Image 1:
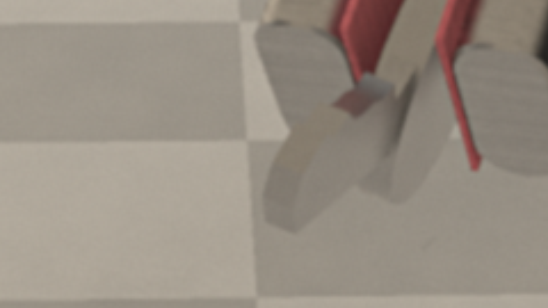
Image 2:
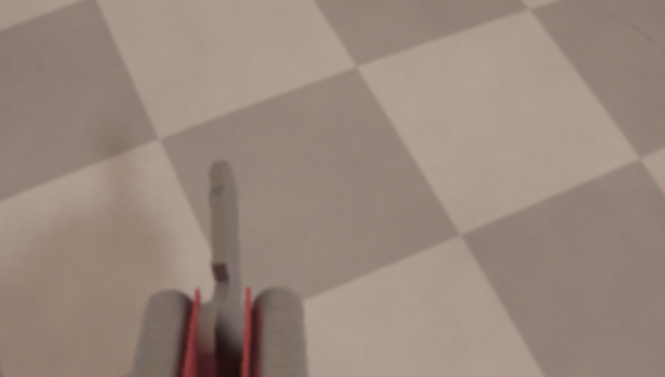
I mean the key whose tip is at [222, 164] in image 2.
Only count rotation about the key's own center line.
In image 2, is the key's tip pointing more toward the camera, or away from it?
Away

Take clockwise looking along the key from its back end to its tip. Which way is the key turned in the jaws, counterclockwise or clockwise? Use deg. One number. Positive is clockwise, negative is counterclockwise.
-15

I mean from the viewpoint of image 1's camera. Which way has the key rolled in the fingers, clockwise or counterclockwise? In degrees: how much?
15° clockwise

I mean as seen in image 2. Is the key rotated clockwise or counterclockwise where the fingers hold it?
Counterclockwise
